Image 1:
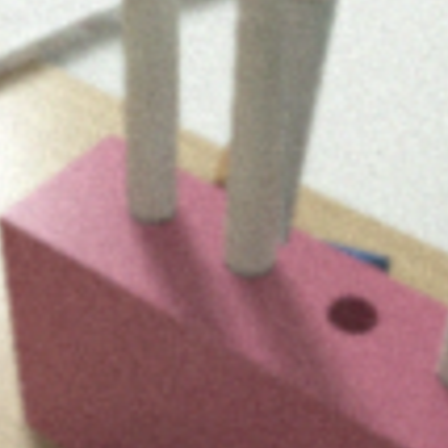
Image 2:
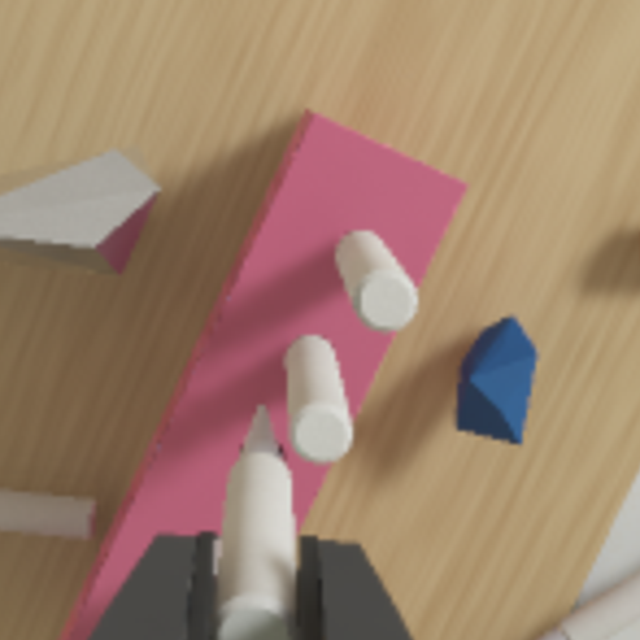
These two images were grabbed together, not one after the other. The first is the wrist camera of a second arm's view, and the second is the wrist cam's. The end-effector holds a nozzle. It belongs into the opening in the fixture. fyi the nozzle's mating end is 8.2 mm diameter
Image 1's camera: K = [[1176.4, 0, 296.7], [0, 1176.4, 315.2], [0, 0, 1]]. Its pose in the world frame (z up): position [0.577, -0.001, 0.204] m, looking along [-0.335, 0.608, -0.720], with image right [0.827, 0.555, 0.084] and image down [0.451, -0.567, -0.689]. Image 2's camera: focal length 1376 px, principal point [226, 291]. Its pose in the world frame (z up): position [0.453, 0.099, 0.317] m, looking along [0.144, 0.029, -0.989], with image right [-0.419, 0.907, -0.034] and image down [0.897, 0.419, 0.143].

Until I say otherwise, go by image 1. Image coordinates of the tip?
[283, 242]
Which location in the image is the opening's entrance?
[352, 315]
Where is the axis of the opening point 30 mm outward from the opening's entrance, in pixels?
[376, 179]
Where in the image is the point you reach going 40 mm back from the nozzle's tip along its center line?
[306, 31]
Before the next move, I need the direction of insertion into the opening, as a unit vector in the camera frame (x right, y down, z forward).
[-0.08, 0.69, 0.72]
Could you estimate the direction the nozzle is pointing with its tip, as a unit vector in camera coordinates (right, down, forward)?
[-0.09, 0.69, 0.72]
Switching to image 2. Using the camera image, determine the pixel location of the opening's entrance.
[261, 459]
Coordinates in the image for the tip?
[262, 408]
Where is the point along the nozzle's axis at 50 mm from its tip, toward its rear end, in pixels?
[259, 488]
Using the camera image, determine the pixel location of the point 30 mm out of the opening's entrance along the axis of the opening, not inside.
[260, 506]
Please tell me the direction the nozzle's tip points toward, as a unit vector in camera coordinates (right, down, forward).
[0.03, -0.14, 0.99]
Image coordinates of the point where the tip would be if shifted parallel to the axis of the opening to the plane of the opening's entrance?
[262, 392]
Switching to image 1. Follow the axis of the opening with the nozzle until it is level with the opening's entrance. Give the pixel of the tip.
[277, 301]
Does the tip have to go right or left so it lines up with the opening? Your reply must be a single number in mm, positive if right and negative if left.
+13.1
